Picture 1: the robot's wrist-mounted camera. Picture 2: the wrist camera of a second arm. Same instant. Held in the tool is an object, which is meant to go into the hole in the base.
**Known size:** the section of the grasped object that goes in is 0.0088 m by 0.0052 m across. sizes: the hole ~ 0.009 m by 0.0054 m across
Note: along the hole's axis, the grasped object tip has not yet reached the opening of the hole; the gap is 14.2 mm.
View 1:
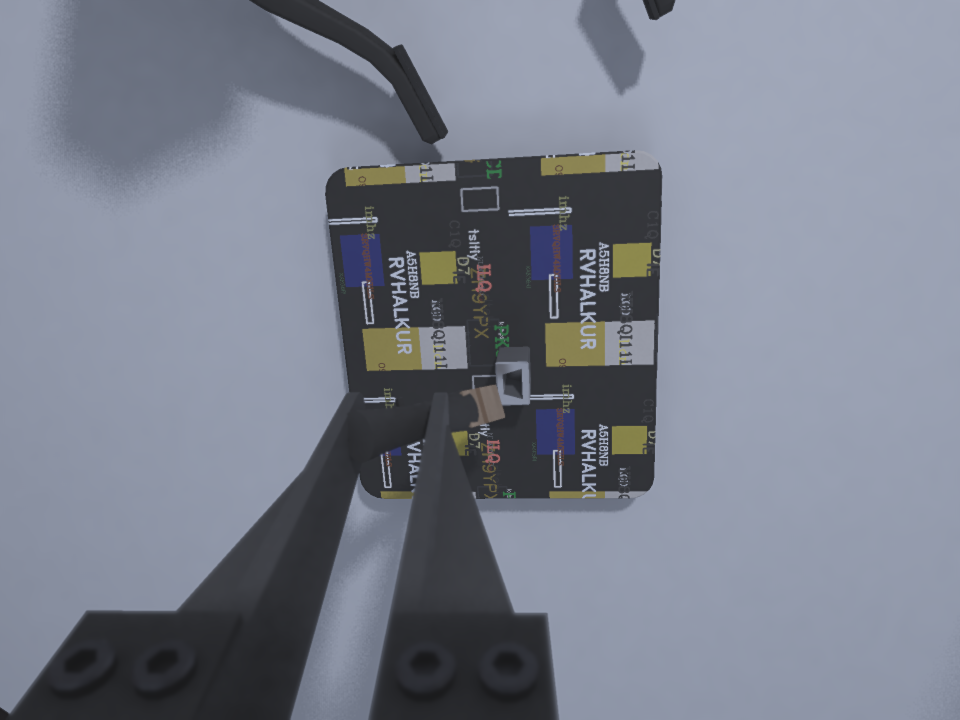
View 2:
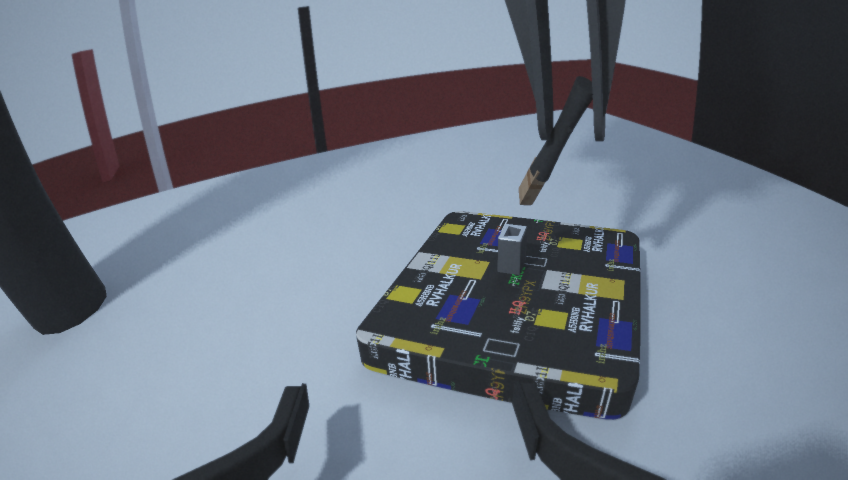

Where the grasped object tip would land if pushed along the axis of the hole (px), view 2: [523, 233]
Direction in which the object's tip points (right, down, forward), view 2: [-0.24, 0.62, 0.74]
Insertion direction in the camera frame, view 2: [0.07, 0.88, 0.47]
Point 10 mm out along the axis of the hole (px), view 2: [513, 208]
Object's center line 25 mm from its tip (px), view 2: [552, 149]
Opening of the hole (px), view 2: [512, 231]
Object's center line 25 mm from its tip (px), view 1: [439, 416]
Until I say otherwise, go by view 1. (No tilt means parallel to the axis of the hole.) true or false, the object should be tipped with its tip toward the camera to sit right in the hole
true
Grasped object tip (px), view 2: [524, 199]
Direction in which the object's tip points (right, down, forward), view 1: [0.51, -0.06, 0.86]
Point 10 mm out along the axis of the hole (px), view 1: [510, 396]
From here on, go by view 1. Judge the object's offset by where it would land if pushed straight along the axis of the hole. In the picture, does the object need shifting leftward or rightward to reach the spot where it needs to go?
It needs shifting rightward.
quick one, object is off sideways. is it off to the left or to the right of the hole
to the left
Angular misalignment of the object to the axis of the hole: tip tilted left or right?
Right
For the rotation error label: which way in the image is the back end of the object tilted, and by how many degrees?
Left, 27°
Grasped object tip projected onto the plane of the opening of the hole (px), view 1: [497, 384]
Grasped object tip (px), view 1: [493, 403]
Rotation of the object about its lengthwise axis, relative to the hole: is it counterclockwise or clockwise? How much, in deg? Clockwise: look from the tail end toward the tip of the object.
19° counterclockwise
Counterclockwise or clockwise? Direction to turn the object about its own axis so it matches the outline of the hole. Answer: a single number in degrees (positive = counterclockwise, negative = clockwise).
-19
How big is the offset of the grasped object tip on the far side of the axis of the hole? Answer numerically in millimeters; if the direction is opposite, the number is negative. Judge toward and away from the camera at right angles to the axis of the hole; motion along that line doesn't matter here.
1
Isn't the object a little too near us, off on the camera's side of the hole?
No
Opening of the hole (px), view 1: [512, 384]
